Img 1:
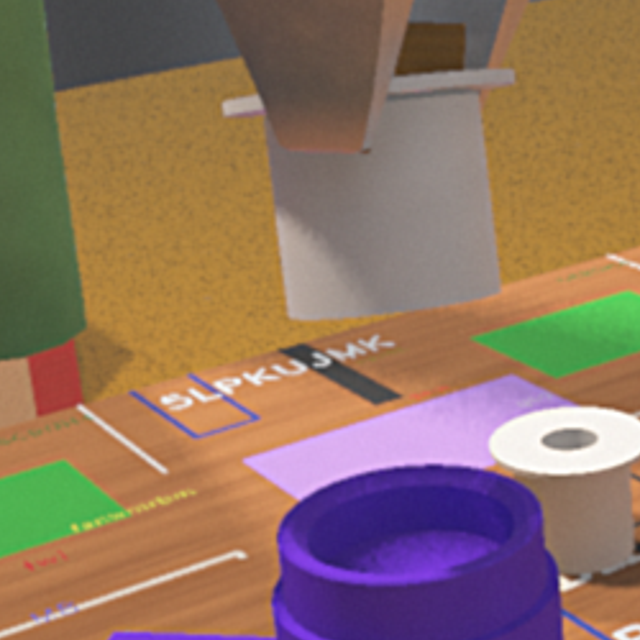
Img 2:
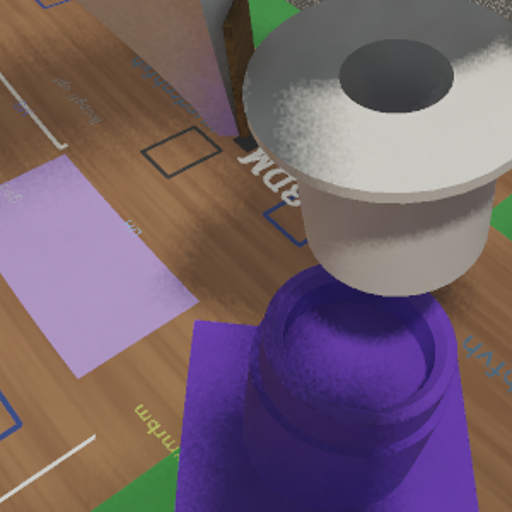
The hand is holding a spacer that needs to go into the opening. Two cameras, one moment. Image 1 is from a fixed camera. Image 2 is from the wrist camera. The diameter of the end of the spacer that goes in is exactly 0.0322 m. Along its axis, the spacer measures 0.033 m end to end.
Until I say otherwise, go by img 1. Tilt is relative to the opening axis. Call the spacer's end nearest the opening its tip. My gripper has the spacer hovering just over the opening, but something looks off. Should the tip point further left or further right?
Further left.
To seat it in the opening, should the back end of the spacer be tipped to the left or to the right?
right
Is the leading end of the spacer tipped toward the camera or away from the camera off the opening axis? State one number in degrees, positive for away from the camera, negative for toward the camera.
-14
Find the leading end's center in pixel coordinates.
(395,303)
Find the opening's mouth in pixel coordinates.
(409,518)
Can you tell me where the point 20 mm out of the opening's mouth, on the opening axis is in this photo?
(398,401)
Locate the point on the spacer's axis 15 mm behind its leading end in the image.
(383,204)
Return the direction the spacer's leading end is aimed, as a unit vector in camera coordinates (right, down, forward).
[0.12, 0.99, 0.10]
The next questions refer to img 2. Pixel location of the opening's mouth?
(362,335)
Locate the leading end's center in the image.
(397,217)
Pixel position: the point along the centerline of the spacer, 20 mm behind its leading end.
(396,137)
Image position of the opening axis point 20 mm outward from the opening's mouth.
(381,277)
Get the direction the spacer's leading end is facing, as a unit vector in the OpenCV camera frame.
[0.00, 0.65, 0.76]
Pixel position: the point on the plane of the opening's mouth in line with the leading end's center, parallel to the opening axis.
(359,332)
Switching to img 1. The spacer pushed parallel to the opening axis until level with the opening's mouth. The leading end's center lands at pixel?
(415,517)
